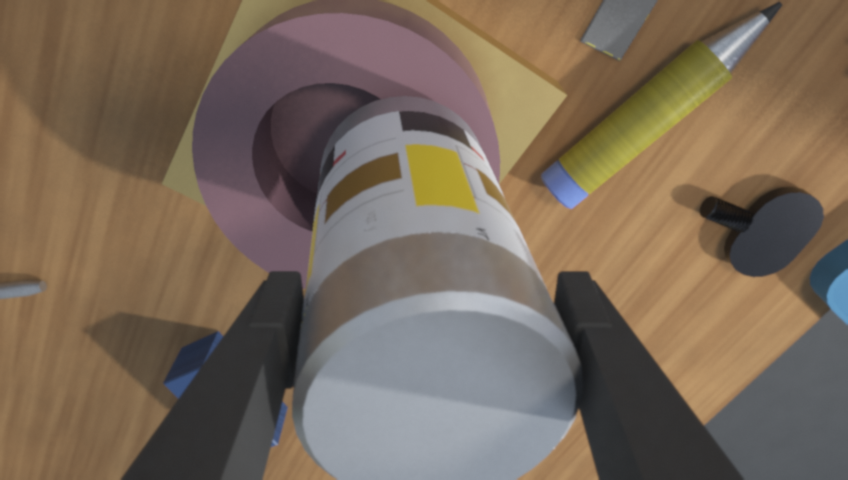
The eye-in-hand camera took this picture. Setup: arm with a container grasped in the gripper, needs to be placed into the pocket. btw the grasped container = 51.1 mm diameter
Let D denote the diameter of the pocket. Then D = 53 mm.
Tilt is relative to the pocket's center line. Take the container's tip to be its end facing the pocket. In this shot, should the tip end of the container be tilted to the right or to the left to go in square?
It should be tilted to the right.
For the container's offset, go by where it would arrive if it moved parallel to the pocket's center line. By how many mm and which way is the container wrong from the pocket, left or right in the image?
21.3 mm right
